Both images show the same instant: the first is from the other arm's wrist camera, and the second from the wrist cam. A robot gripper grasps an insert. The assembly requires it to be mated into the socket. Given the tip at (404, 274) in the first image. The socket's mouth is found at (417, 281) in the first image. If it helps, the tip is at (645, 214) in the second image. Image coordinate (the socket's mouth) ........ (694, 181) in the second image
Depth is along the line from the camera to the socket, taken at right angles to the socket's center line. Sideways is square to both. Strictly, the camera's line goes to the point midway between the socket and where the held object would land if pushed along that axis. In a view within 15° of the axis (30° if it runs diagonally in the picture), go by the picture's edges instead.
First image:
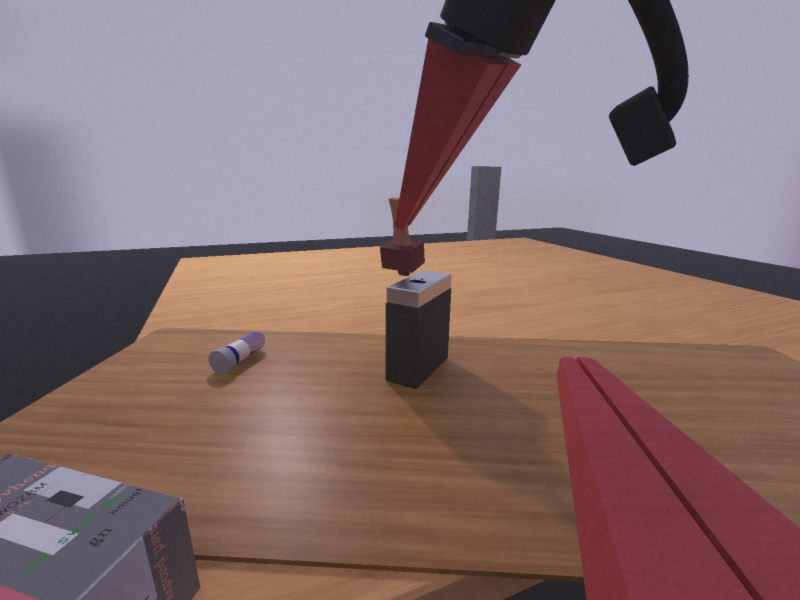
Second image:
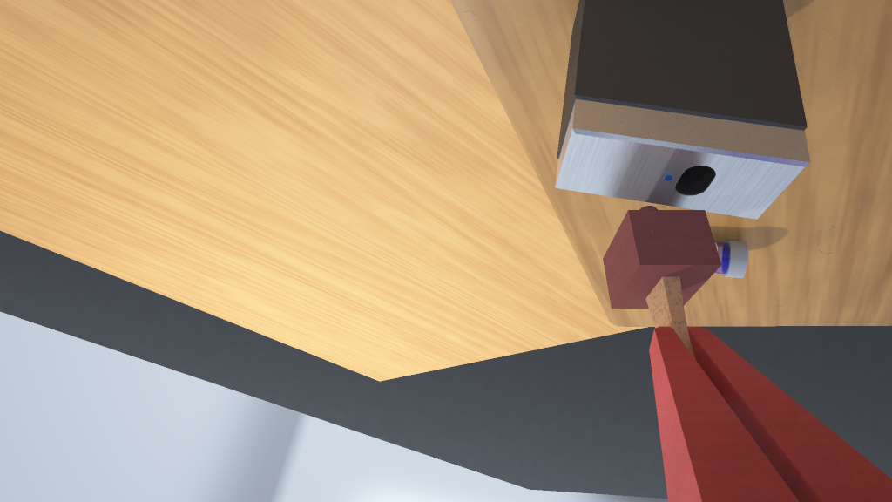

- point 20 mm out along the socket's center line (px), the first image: (418, 254)
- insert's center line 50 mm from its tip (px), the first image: (399, 209)
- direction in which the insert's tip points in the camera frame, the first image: [0.08, 0.88, 0.47]
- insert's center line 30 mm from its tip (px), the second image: (666, 308)
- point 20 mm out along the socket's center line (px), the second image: (697, 244)
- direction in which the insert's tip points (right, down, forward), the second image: [0.00, -0.86, 0.51]
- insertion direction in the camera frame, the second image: [0.20, -0.85, 0.49]
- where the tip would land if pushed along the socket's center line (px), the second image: (645, 209)
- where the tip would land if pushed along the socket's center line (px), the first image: (404, 276)
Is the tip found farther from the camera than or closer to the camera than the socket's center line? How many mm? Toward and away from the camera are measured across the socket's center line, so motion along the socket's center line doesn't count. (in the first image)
farther, 14.3 mm
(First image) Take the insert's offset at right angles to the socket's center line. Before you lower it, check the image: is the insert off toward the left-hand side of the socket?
Yes
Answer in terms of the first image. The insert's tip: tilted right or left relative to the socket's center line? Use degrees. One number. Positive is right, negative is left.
4.8
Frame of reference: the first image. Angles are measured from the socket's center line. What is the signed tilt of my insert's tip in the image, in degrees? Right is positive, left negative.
4.8°
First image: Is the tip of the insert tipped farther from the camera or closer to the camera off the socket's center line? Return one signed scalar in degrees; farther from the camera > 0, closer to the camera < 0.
10.2
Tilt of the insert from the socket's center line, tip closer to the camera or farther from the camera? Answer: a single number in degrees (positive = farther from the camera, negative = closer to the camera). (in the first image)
10.2
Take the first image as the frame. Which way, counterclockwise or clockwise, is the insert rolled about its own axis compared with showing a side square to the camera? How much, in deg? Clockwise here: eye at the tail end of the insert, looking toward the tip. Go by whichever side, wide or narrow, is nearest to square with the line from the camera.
Unclear from this view: probably between 40.0 degrees clockwise and 7.0 degrees clockwise. A closer look or another angle would help.
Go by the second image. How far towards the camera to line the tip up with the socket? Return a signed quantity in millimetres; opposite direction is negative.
11.9
